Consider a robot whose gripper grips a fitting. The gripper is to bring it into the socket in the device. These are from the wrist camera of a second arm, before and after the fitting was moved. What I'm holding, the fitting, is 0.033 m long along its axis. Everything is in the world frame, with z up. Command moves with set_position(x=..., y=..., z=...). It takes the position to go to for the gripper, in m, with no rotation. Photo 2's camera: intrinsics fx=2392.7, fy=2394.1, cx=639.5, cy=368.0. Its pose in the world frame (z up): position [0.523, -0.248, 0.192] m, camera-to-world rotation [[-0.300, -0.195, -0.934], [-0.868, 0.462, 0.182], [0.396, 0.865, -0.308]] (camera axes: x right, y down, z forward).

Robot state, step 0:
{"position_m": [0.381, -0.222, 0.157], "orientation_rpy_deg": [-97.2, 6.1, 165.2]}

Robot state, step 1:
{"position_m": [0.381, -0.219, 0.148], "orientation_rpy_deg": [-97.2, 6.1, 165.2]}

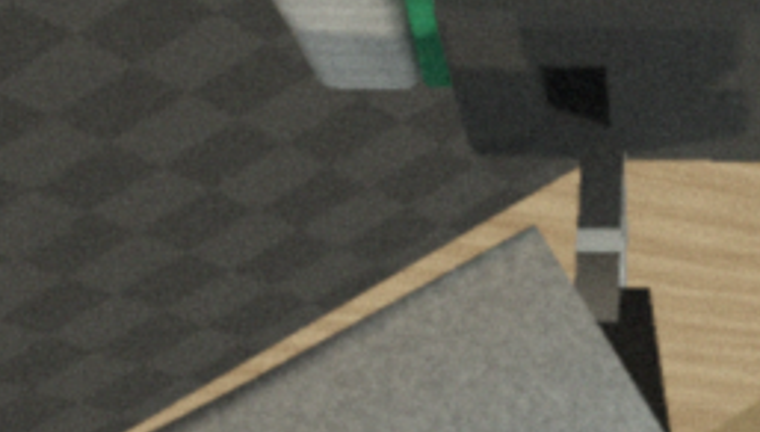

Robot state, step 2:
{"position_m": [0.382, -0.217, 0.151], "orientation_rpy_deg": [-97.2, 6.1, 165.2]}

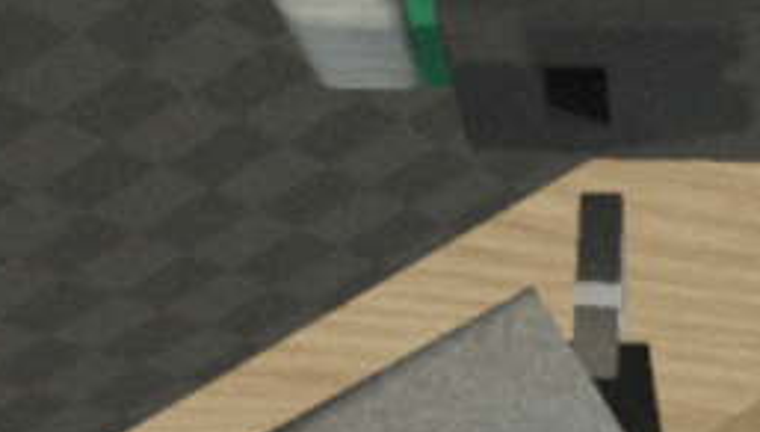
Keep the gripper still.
set_position(x=0.382, y=-0.217, z=0.151)
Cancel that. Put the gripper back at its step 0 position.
set_position(x=0.381, y=-0.222, z=0.157)
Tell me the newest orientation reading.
[-97.2, 6.1, 165.2]
